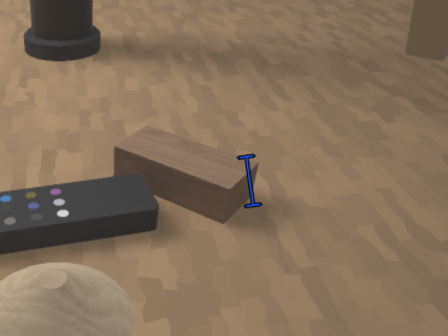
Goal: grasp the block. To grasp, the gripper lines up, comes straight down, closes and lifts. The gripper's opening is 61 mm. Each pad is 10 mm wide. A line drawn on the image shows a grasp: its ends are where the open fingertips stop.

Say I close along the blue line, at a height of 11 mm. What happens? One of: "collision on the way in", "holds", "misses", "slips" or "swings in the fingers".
slips
